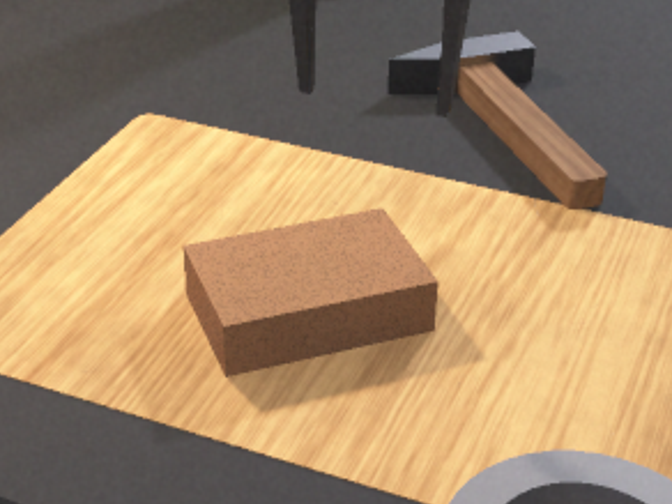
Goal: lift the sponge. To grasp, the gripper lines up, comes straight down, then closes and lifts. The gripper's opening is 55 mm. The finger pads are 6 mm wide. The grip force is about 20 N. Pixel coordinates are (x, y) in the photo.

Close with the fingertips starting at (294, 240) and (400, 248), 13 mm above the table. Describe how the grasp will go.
It slips out as the fingers close.
